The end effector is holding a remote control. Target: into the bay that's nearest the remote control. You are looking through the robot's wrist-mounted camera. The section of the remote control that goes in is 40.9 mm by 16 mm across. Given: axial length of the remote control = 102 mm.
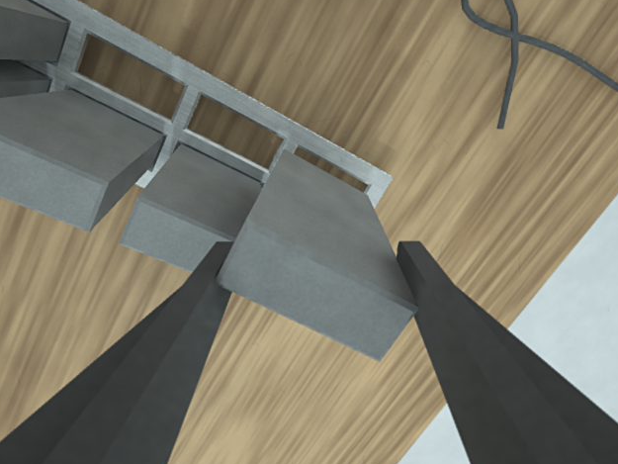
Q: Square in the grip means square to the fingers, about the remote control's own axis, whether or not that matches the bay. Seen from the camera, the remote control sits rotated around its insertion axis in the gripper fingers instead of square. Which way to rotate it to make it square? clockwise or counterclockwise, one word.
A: counterclockwise
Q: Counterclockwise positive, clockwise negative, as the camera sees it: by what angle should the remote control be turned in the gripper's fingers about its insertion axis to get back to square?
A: 29.1°
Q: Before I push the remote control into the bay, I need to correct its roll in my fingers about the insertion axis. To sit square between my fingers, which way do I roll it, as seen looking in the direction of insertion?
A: Counterclockwise
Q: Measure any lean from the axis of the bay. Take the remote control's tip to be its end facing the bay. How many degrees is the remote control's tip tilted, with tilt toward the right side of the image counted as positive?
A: 9.3°
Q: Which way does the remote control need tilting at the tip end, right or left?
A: Left
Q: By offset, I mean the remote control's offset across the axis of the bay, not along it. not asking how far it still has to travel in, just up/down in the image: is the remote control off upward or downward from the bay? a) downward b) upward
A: b
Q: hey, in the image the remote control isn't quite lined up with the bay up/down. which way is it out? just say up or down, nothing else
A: up
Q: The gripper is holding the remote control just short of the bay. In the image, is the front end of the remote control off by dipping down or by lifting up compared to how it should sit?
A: down
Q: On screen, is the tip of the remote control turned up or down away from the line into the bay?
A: down
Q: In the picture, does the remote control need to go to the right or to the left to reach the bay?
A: It needs to go to the right.
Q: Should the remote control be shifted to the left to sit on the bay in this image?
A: No
